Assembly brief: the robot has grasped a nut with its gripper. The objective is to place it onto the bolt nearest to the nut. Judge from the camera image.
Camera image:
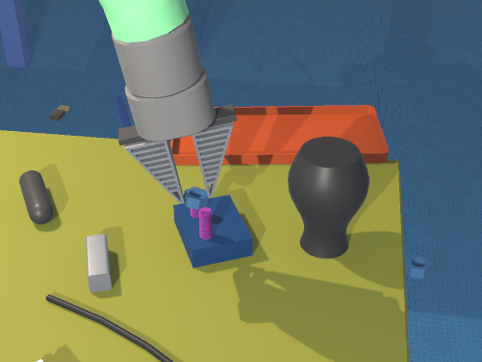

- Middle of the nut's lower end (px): [195, 203]
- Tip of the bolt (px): [205, 210]
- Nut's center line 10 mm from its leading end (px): [196, 193]
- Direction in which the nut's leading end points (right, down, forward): [-0.14, 0.88, 0.44]
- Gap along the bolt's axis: 1.29 cm
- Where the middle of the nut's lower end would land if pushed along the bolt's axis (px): [195, 215]
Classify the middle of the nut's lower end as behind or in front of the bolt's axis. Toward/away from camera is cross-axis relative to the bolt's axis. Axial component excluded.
In front
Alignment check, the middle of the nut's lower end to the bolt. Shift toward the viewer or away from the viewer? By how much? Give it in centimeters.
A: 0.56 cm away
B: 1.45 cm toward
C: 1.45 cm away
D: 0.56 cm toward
A
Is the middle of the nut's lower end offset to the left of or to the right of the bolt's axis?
Left
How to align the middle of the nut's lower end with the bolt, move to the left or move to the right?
Right
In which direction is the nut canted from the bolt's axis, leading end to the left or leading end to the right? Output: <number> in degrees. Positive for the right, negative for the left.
-10
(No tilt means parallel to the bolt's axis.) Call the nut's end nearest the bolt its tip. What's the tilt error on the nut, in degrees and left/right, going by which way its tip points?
10° left
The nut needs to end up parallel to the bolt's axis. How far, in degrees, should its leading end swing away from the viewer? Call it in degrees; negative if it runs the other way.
+4
